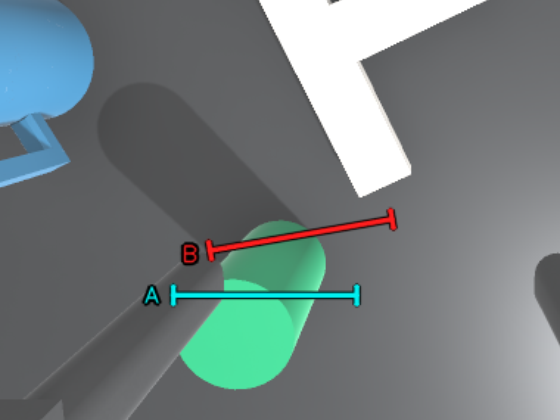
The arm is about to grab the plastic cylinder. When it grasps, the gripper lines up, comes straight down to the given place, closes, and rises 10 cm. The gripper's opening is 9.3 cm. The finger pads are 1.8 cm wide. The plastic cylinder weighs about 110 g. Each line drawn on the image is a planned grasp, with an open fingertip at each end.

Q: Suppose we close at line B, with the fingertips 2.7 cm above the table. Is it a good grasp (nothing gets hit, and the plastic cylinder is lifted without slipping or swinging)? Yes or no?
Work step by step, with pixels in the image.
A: Open fingertips: [210, 250] and [392, 219]
Way in: clear.
The fingers overlap it by 3.5 cm from their tips.
They only catch its edge, so the first finger pushes it aside.
Answer: No
